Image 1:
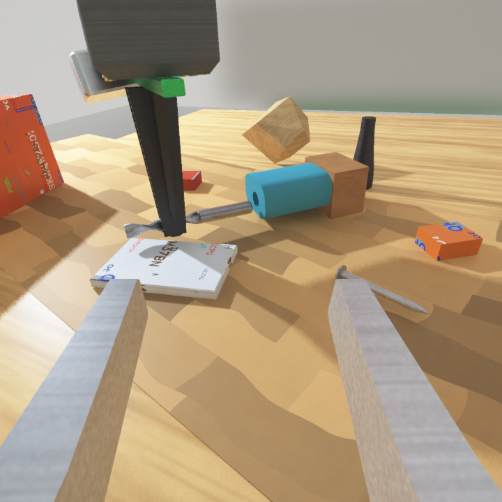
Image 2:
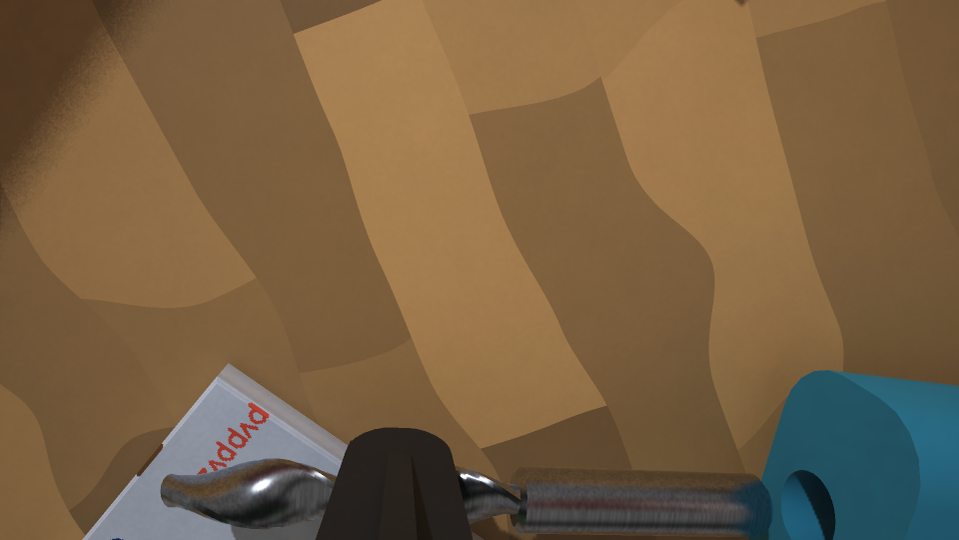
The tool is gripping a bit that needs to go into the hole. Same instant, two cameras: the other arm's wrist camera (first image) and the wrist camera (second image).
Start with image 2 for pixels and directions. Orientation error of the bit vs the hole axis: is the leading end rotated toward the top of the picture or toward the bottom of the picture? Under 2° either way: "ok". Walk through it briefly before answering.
Leading end at (758, 504)
50 mm back along its center line: (425, 496)
If it were straight, that would be at (426, 475)
The difference has a component of 21.3 px toward the bottom of the picture
At about 7.69 px/mm, that's 21.3 / 7.69 = 2.8 mm
Its back end leans asin(2.8 / 50) = 3° that way, so its leading end points toward the top of the picture
Answer: Up
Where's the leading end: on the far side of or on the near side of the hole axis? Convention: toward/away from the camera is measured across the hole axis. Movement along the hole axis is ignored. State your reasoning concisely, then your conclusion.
Image 2: leading end at (758, 504), hole at (806, 511)
Image 1: leading end at (250, 206), hole at (255, 199)
Let g be the gap along the axis, d the offset away from image 2's camera, and s the offset downward in image 2
s ≈ -0.3 mm
In image 2 it looks 6.3 mm out along the axis: 0.8 g + 0.6 d = 6.3
In image 1 it looks 4.2 mm across the axis (down is positive): 0.99 d - 0.15 s = 4.2
Solving: g = 4.7 mm, d = 4.2 mm
Answer: Far side
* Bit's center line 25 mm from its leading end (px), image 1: (216, 213)
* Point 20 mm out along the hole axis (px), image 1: (228, 205)
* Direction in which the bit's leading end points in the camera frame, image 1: [0.92, -0.22, 0.32]
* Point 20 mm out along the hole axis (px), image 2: (675, 499)
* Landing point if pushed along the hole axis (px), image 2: (787, 507)
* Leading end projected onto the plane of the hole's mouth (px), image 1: (257, 205)
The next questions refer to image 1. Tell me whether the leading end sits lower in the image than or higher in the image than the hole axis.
Lower
